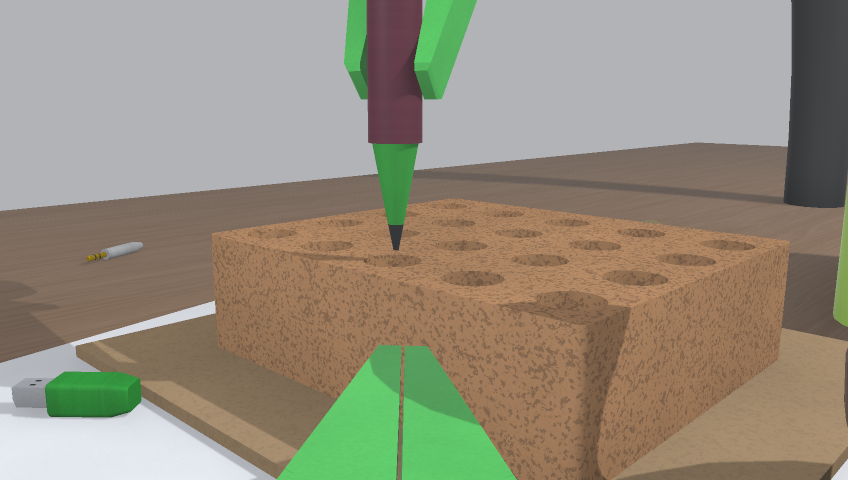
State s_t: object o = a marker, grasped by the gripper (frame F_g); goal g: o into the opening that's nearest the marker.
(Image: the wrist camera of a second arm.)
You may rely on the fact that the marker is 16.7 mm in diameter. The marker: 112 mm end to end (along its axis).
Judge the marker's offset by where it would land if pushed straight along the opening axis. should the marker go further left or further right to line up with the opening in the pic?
further left
